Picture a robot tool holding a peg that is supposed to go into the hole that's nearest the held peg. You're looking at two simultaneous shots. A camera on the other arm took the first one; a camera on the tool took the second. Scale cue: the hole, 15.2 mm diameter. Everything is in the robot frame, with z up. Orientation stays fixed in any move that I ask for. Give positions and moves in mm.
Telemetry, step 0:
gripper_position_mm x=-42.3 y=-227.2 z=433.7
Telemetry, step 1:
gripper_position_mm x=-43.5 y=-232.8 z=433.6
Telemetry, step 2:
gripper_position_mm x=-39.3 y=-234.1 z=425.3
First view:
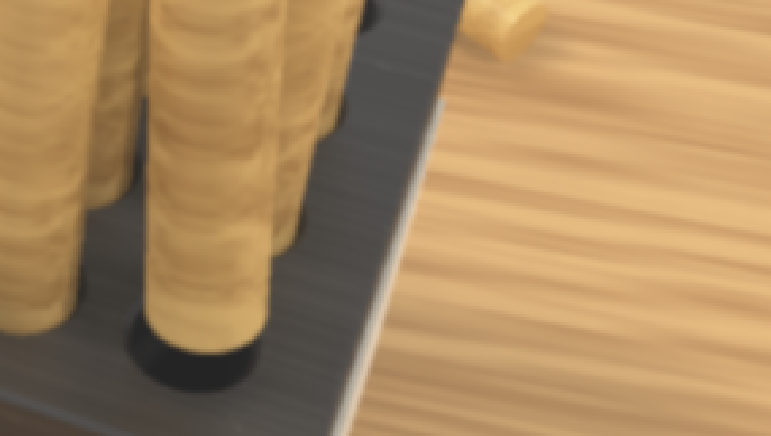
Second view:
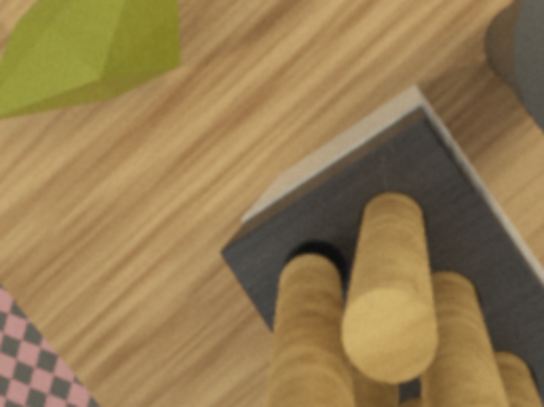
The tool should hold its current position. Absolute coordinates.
x=-39.3 y=-234.1 z=425.3

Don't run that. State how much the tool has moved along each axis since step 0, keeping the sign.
x=3.0 y=-6.9 z=-8.4
